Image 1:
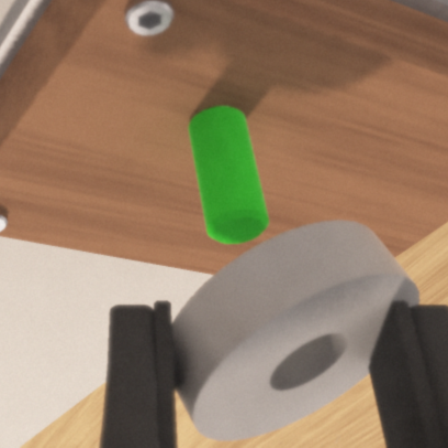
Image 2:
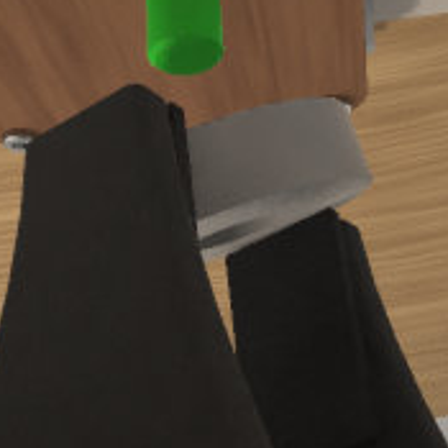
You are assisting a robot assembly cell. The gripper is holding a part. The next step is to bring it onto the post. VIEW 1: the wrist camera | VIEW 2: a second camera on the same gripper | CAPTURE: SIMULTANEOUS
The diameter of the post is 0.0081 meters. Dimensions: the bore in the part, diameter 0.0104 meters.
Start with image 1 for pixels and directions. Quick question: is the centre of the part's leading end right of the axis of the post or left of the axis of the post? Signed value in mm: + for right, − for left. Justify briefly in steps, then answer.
Leading end at (272, 306), post at (238, 231)
Gap along the axis ≈ 11.0 mm
Pushed straight on, it lands at (254, 226)
Its miss has a component of 16.3 px right
Scale that way ≈ 7.85 px/mm
Offset = 16.3 / 7.85 = 2.1 mm
Final answer: 2.1

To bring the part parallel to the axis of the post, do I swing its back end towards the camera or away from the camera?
Away

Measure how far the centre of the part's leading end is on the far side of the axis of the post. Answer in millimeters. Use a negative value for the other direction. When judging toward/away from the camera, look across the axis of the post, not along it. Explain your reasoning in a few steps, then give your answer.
Image 1: leading end at (272, 306), post at (238, 231)
Image 2: leading end at (207, 159), post at (186, 60)
Let g be the gap along the axis, d the offset away from image 1's camera, and s the offset to the right in image 1
s ≈ 2.1 mm
In image 1 it looks 9.5 mm out along the axis: 0.88 g + 0.48 d = 9.5
In image 2 it looks 1.8 mm across the axis (right is positive): -0.65 d + 0.76 s = 1.8
Solving: g = 11.0 mm, d = -0.3 mm
Final answer: -0.3

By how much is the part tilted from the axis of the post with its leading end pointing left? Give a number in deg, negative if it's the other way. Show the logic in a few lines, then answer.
Leading end at (272, 306)
10 mm back along its center line: (317, 375)
If it were straight, that would be at (289, 387)
The difference has a component of 29.8 px right
At about 8.91 px/mm, that's 29.8 / 8.91 = 3.3 mm
Its back end leans asin(3.3 / 10) = 19° that way, so its leading end points left
Final answer: 19

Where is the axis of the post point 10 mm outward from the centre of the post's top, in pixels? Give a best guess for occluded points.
(253, 302)

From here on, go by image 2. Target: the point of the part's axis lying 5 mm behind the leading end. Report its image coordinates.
(223, 204)

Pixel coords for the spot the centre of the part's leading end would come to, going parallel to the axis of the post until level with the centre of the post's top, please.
(203, 64)
